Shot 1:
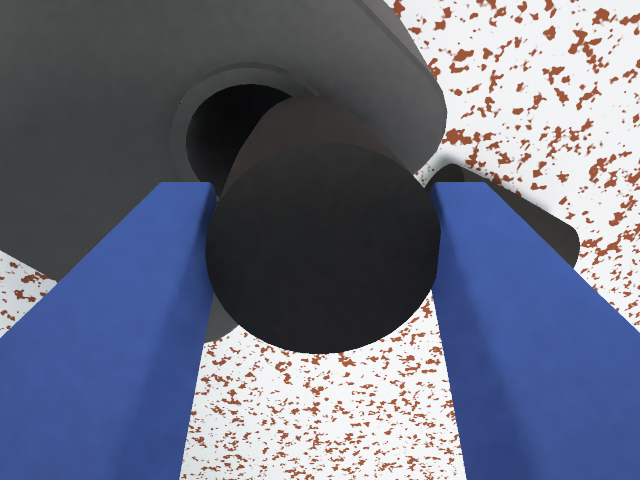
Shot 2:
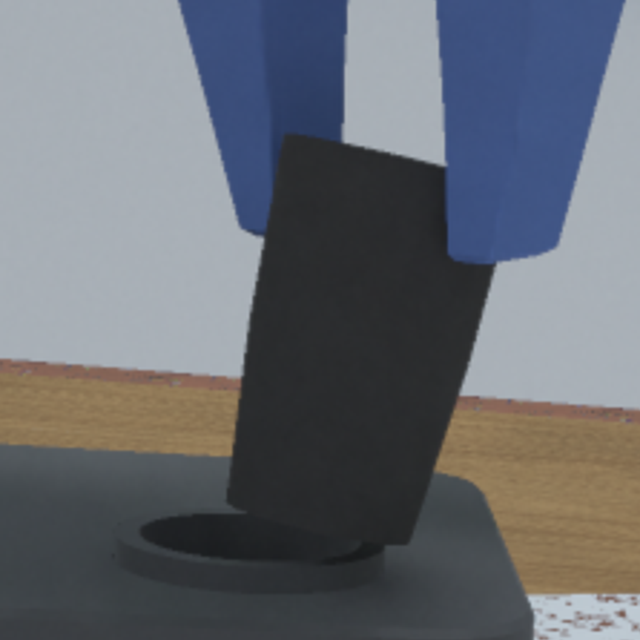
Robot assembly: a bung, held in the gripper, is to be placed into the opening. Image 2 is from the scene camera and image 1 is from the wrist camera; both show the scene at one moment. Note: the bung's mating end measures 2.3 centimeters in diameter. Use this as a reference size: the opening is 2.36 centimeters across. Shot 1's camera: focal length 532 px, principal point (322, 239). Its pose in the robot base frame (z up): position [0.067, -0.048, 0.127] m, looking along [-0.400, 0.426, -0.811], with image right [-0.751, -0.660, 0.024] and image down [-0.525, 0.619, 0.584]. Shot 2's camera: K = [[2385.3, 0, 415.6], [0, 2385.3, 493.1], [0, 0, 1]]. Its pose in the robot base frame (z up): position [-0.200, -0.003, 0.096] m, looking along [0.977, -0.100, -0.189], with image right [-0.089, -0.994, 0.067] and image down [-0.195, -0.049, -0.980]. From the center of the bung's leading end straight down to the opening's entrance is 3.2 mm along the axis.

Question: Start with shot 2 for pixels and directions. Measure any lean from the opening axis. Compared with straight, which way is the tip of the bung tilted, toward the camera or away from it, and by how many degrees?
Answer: Toward the camera, 5°

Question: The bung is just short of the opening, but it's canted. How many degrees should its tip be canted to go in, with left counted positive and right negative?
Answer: -9°

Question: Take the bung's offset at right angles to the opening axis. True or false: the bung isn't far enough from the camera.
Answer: True

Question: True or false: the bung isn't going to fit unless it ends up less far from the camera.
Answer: False

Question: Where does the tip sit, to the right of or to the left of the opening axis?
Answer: Right
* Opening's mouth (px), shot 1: (254, 150)
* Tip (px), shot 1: (307, 154)
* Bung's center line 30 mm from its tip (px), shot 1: (320, 227)
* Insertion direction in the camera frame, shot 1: [-0.02, -0.58, 0.81]
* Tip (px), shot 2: (318, 521)
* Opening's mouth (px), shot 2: (250, 536)
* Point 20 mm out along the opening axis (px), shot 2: (260, 349)
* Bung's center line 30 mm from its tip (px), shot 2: (383, 237)
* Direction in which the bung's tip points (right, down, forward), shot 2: [-0.23, 0.97, 0.09]
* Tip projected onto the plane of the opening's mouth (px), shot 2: (316, 552)
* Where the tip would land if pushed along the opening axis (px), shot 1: (307, 145)

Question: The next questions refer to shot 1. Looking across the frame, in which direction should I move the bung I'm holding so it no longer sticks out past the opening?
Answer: To the left.

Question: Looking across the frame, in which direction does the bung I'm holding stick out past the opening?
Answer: To the right.

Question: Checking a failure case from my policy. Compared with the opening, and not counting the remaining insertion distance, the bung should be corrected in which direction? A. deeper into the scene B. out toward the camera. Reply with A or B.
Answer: A

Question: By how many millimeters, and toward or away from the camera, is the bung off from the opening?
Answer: 2.0 mm toward the camera.

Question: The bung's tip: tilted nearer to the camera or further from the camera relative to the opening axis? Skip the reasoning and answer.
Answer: Further

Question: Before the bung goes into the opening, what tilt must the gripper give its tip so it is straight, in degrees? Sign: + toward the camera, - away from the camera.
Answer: +11°
